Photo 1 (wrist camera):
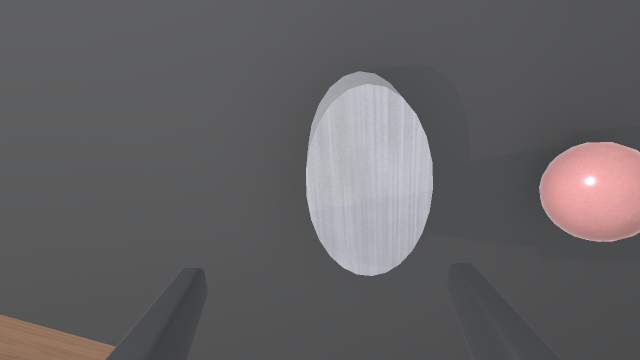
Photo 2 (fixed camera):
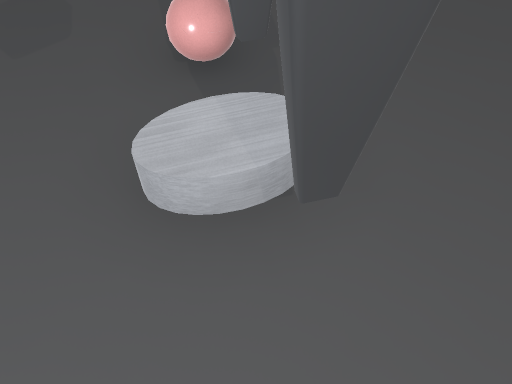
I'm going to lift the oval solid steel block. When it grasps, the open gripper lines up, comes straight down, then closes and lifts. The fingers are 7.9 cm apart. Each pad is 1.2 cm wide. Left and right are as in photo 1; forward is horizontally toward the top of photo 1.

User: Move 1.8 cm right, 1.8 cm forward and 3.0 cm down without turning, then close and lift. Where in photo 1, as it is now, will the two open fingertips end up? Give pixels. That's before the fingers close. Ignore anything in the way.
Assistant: (269, 190) and (477, 185)

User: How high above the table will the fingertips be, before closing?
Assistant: 2.1 cm

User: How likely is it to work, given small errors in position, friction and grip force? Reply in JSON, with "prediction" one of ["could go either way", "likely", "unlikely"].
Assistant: {"prediction": "likely"}
